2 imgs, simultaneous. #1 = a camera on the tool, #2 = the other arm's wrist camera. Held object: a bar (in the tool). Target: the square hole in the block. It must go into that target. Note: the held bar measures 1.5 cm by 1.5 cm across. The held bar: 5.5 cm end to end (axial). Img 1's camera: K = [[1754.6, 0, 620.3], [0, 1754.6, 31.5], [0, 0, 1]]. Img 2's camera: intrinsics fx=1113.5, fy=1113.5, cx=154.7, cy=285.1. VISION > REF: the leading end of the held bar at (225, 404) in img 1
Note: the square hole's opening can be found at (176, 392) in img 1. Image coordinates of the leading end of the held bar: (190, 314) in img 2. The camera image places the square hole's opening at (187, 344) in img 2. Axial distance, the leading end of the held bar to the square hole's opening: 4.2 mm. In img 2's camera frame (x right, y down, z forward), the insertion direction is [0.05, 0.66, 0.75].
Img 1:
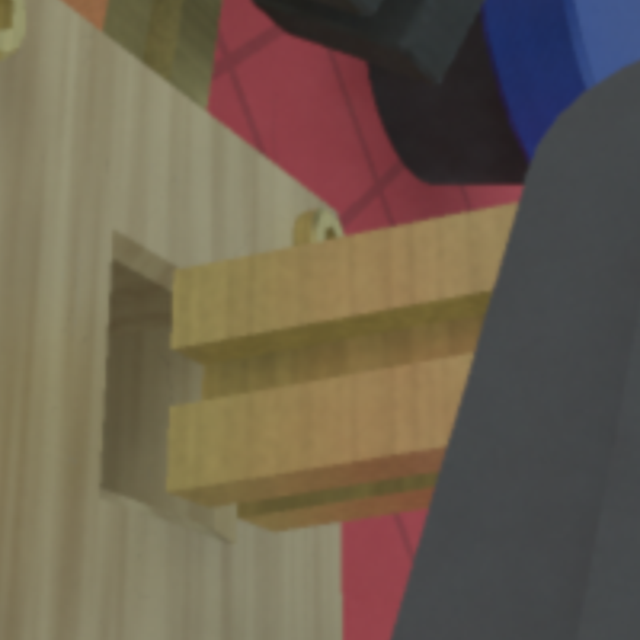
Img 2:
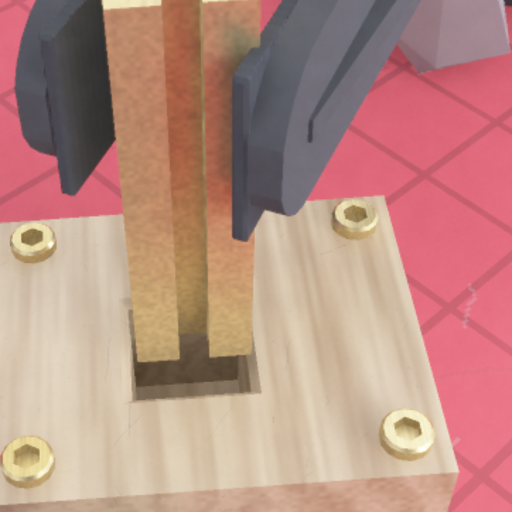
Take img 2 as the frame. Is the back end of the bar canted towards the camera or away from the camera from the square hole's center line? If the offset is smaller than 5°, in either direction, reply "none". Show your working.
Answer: Tip at (190, 314)
30 mm back along its center line: (184, 149)
If it were straight, that would be at (184, 149)
The difference has a component of 0.0 px away from the camera
At about 5.79 px/mm, that's 0.0 / 5.79 = 0.0 mm
Its back end leans asin(0.0 / 30) = 0° that way
Final answer: none
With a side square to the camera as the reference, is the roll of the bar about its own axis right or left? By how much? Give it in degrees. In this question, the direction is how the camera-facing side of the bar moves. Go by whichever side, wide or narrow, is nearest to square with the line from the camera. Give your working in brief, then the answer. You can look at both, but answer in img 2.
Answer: Across its tip, its midline runs from (135, 318) to (245, 310)
Square to the camera, that would run from (135, 316) to (245, 312)
So it's rolled about 3° right
Final answer: 3° right
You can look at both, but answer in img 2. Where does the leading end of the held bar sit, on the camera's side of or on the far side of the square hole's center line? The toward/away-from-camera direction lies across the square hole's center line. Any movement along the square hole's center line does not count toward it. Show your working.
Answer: Img 2: tip at (190, 314), square hole at (187, 344)
Img 1: tip at (225, 404), square hole at (176, 392)
Let g be the gap along the axis, d the offset away from img 2's camera, and s the offset to the right in img 2
s ≈ 0.6 mm
In img 2 it looks 4.0 mm out along the axis: 0.62 g + 0.79 d = 4.0
In img 1 it looks 3.1 mm out along the axis: 0.88 g - 0.17 d - 0.45 s = 3.1
Solving: g = 4.2 mm, d = 1.8 mm
Final answer: far side
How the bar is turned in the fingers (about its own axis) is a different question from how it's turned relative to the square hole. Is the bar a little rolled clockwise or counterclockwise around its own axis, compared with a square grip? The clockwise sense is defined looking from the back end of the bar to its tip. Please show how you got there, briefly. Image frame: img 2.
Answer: Across its tip, its midline runs from (135, 318) to (245, 310)
Square in the fingers, that would run from (140, 299) to (241, 330)
So it's rolled about 27° counterclockwise
Final answer: counterclockwise
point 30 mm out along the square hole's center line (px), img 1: (578, 320)
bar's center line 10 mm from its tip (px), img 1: (357, 381)
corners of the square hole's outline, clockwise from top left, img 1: (121, 250), (232, 315), (229, 526), (110, 483)
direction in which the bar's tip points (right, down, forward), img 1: [-0.95, 0.21, 0.22]
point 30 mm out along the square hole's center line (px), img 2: (180, 186)
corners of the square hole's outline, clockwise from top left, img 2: (127, 304), (239, 296), (251, 386), (131, 395)
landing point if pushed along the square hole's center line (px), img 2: (191, 334)
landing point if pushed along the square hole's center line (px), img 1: (171, 414)
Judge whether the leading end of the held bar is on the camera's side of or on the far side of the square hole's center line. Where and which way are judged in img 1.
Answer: camera's side
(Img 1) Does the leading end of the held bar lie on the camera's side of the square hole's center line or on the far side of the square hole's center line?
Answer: camera's side
